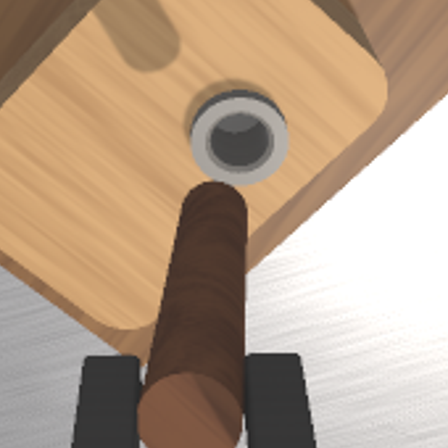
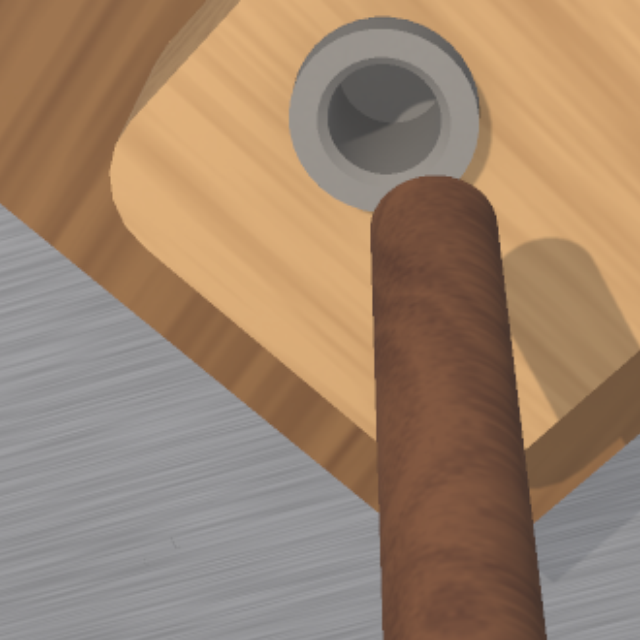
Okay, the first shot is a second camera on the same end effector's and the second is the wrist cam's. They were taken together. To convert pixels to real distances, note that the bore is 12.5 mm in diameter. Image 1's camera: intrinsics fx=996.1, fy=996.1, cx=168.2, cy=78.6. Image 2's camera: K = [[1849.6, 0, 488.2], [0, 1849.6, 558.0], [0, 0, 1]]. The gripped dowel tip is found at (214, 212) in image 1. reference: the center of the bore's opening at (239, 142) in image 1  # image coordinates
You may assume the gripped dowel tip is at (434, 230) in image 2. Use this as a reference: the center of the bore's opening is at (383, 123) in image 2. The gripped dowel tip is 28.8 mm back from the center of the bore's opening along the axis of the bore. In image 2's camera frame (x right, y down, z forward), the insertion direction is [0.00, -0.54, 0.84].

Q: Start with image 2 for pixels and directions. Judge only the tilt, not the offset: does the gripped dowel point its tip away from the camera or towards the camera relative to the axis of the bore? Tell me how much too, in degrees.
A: 10 degrees towards

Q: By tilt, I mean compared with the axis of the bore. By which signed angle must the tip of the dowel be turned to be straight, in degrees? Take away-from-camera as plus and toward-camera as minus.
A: +10°

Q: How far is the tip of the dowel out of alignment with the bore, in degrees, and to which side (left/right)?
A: 5 degrees, left

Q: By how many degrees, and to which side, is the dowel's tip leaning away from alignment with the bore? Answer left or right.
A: 5 degrees, left
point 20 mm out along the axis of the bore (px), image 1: (245, 189)
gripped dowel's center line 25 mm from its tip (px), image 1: (208, 265)
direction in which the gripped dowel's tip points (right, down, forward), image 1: [0.08, -0.21, 0.97]
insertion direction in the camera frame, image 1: [0.01, -0.39, 0.92]
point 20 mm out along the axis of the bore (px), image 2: (373, 192)
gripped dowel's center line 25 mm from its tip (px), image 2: (446, 394)
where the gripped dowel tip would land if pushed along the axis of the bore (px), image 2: (441, 125)
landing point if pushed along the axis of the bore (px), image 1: (209, 142)

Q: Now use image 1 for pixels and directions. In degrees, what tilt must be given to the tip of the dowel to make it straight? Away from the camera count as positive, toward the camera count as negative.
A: -11°

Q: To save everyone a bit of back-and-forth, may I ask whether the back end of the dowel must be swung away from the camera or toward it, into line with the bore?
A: Away
